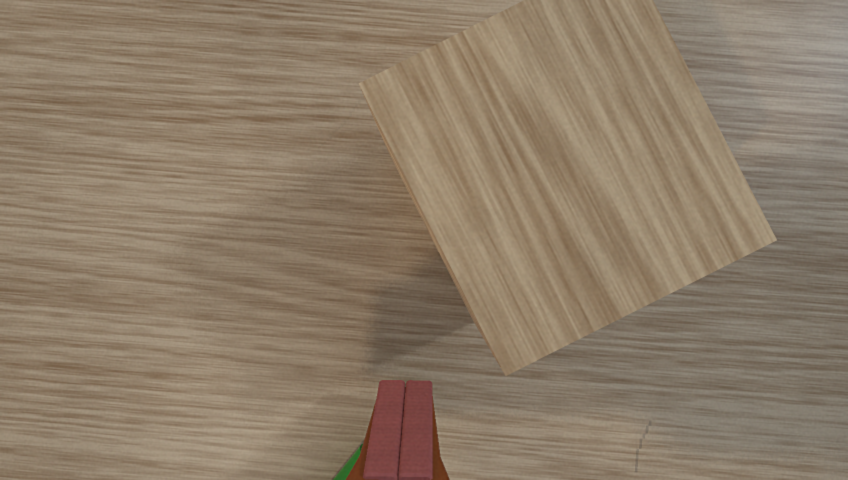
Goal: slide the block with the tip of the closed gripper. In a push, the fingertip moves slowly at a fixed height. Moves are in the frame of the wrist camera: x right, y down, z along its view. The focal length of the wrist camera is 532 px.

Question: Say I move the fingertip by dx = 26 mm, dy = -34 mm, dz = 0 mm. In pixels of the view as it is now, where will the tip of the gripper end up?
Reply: [503, 280]

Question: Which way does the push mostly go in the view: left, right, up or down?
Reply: up

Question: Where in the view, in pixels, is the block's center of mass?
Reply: [530, 184]

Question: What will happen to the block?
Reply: It slides, and turns counterclockwise by about 20° (seen from above).

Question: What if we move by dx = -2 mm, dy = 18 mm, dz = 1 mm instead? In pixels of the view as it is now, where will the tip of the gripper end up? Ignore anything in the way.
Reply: [399, 474]

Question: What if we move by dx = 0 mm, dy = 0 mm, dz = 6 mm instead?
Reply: [406, 401]

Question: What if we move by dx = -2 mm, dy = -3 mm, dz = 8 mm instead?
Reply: [401, 387]
